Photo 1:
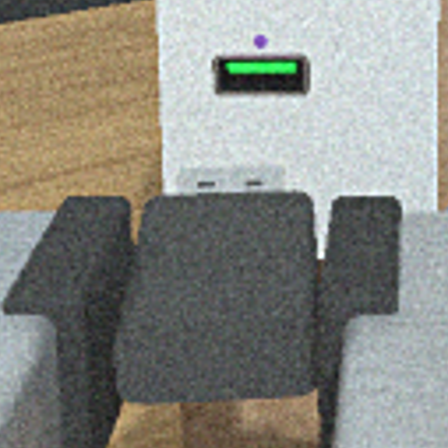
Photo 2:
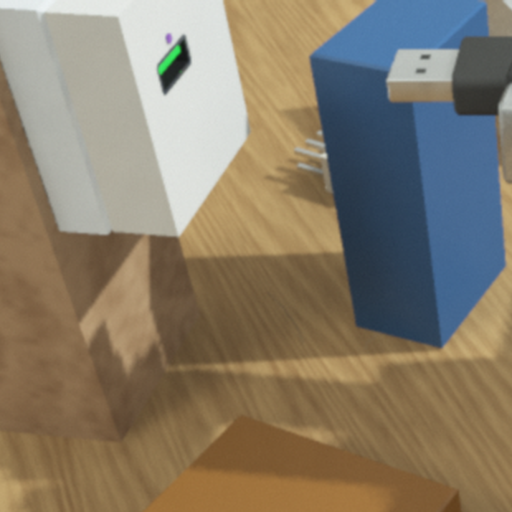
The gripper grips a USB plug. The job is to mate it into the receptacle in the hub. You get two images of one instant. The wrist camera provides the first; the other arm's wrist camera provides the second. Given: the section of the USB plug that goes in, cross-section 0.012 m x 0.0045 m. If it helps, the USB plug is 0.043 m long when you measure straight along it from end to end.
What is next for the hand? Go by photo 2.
Swing the USB plug's tail end 4° toward the bottom of the picture and 4° nearer to the camera, pivoting on its tip. Move the USB plug 1 mm toward the bottom of the picture and 1 mm nearer to the camera. Then slide it straight in.

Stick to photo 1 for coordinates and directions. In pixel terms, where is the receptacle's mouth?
(261, 75)

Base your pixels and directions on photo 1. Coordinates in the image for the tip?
(232, 184)

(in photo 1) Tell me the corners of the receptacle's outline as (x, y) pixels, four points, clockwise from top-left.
(218, 59), (303, 59), (304, 90), (219, 90)

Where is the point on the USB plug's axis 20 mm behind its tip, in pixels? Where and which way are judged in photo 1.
(227, 255)

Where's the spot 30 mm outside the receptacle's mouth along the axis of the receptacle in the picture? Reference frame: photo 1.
(235, 149)

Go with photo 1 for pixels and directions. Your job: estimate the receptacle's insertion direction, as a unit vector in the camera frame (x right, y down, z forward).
[0.00, -0.20, 0.98]

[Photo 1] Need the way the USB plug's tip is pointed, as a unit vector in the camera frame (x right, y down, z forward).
[-0.10, -0.18, 0.98]

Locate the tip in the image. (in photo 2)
(393, 75)

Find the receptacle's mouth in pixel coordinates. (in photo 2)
(174, 64)

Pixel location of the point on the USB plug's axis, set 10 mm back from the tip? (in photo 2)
(448, 75)

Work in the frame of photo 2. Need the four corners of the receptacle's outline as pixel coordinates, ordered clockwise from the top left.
(184, 37), (189, 60), (164, 91), (158, 68)

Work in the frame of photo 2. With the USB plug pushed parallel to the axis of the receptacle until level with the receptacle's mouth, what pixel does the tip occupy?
(176, 61)

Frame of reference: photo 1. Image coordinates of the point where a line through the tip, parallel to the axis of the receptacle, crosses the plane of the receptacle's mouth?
(268, 75)

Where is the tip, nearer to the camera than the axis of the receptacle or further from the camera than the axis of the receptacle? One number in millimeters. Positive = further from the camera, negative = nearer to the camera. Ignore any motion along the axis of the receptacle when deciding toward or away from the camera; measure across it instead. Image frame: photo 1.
0
